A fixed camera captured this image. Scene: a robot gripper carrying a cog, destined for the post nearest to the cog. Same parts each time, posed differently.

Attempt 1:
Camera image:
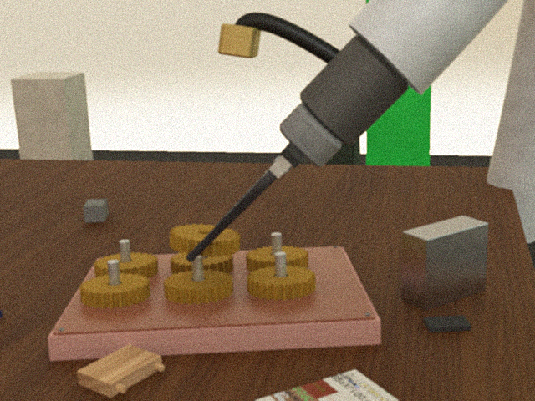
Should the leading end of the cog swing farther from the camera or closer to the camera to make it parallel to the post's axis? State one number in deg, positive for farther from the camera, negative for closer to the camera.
-1
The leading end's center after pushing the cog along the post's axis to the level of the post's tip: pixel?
[205, 257]
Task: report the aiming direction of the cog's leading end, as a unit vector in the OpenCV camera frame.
[-0.09, 0.97, 0.21]

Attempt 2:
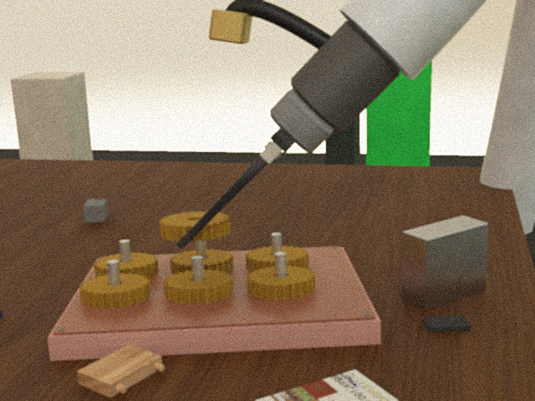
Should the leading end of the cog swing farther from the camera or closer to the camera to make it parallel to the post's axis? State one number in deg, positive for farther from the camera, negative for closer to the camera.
0
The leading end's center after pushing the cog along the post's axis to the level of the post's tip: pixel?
[196, 257]
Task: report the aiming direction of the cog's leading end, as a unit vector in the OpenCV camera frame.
[0.04, 0.98, 0.20]

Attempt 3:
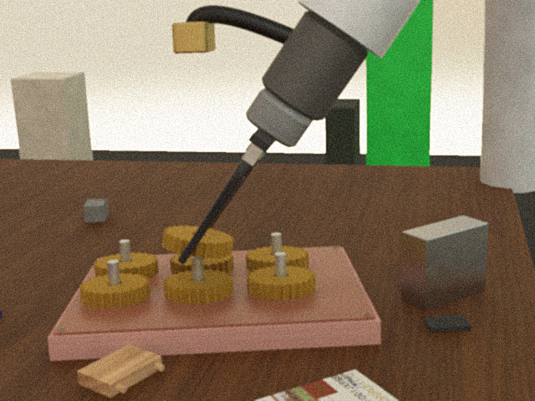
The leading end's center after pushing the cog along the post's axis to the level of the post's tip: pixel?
[197, 257]
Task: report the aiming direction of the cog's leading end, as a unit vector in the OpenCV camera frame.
[-0.15, 0.97, 0.18]

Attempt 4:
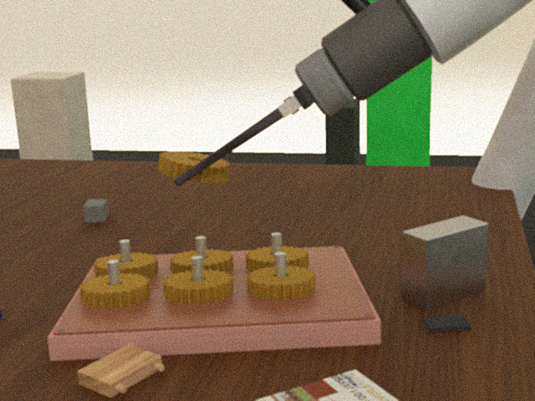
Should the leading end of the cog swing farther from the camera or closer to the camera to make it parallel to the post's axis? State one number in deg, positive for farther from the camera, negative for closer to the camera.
-3
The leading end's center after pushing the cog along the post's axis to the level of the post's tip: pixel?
[198, 257]
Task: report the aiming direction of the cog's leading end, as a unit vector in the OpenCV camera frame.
[-0.17, 0.96, 0.23]

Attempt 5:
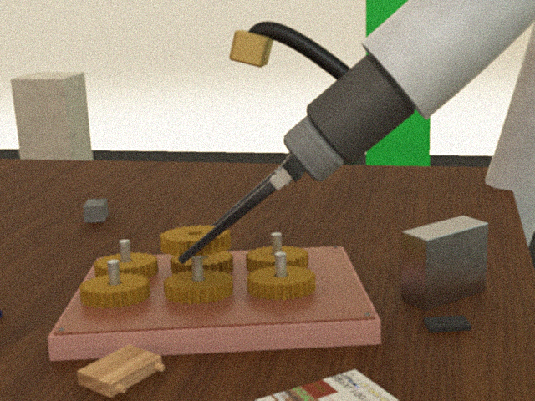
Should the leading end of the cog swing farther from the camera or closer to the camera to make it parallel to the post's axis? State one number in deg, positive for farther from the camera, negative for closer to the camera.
0
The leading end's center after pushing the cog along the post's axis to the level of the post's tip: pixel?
[196, 257]
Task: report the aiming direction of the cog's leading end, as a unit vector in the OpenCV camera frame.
[0.04, 0.98, 0.20]

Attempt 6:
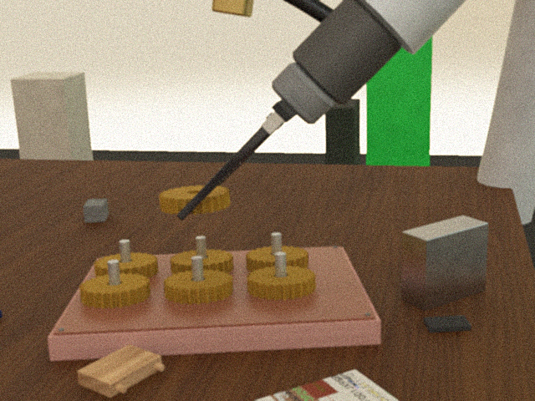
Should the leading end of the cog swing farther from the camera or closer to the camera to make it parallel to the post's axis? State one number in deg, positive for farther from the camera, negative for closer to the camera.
-1
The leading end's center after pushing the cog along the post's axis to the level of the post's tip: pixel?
[198, 255]
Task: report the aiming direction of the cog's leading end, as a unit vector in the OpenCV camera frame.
[0.05, 0.98, 0.21]
